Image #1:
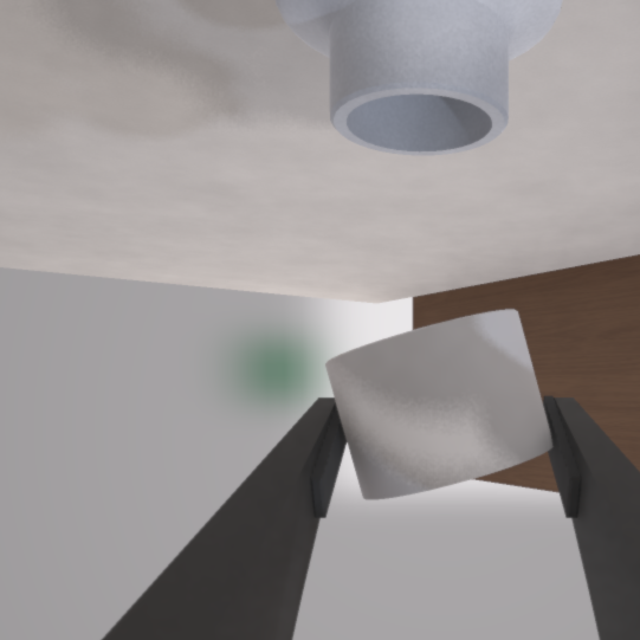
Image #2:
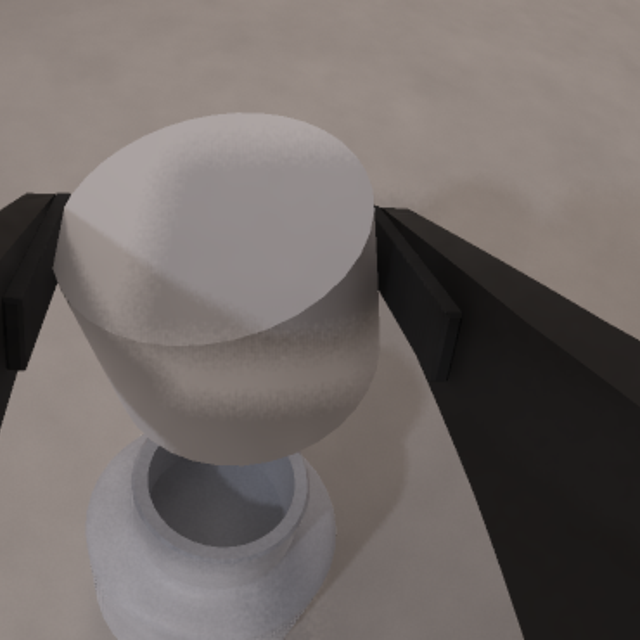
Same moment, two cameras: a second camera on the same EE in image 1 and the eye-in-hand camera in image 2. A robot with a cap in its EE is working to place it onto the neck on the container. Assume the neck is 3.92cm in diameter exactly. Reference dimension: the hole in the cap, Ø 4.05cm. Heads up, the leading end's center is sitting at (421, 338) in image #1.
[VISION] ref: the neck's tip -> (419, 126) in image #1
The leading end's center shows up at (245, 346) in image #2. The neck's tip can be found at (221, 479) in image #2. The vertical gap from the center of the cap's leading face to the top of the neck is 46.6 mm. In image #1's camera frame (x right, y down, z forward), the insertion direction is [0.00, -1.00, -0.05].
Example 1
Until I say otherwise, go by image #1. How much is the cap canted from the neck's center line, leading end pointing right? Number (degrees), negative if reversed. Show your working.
Leading end at (421, 338)
30 mm back along its center line: (456, 464)
If it were straight, that would be at (421, 469)
The difference has a component of 34.8 px right
At about 4.36 px/mm, that's 34.8 / 4.36 = 8.0 mm
Its back end leans asin(8.0 / 30) = 15° that way, so its leading end points left
Answer: -15
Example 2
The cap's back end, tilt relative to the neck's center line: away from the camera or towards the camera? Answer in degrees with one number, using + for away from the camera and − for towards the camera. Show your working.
If it were straight, the cap would be seen about 85° from end-on
It's seen about 85° from end-on
Its back end leans 85 - 85 = 0°
Answer: 0
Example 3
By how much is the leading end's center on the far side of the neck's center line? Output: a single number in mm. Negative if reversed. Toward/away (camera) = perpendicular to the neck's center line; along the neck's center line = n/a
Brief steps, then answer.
Image #1: leading end at (421, 338), neck at (419, 126)
Image #2: leading end at (245, 346), neck at (221, 479)
Let g be the gap along the axis, d the offset away from image #1's camera, and s the offset to the right in image #1
s ≈ 0.3 mm
In image #1 it looks 44.1 mm out along the axis: 0.93 g + 0.36 d = 44.1
In image #2 it looks 22.5 mm out along the axis: 0.45 g + 0.88 d - 0.14 s = 22.5
Solving: g = 46.8 mm, d = 1.7 mm
Answer: 1.7
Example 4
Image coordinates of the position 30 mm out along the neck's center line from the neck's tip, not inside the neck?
(419, 262)
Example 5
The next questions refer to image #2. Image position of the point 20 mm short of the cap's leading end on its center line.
(223, 266)
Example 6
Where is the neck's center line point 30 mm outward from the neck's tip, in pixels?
(236, 407)
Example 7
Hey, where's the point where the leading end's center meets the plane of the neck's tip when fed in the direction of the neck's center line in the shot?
(220, 472)
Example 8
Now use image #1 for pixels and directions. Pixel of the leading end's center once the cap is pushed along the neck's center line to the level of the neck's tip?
(420, 128)
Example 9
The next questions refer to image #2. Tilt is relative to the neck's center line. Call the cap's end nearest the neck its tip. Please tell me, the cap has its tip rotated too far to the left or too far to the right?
Too far to the right.
